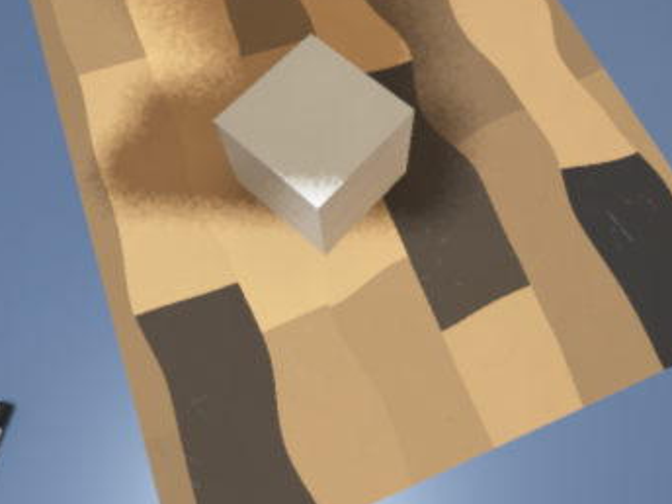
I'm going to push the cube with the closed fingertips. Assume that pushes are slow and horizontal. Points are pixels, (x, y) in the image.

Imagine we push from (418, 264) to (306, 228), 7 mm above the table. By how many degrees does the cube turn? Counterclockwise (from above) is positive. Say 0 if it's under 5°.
-40
